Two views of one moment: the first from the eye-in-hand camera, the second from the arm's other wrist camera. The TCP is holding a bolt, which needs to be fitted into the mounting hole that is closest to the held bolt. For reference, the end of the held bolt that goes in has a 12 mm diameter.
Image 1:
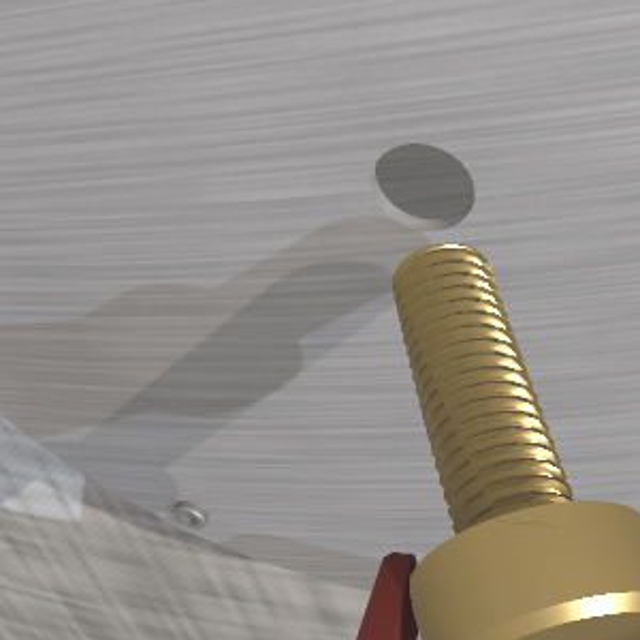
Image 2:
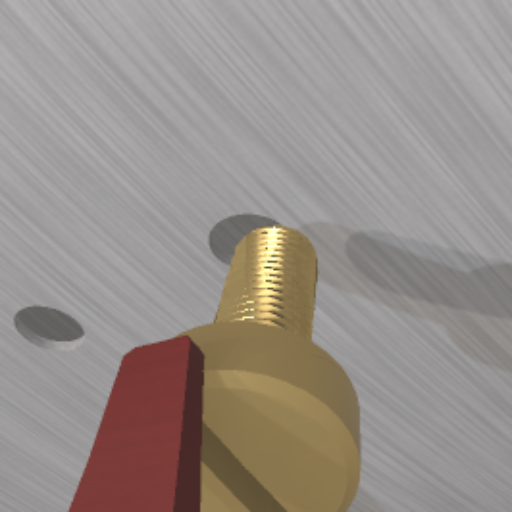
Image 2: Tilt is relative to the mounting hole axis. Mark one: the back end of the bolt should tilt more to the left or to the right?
right
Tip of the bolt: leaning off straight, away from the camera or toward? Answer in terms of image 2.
Away
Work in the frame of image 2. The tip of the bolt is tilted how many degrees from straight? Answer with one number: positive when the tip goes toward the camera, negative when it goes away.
-22°
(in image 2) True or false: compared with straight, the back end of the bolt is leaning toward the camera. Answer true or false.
true
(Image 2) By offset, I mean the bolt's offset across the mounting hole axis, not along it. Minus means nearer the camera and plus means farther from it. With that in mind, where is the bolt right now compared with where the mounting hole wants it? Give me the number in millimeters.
-6 mm
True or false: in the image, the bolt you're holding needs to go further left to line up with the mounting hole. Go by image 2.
True
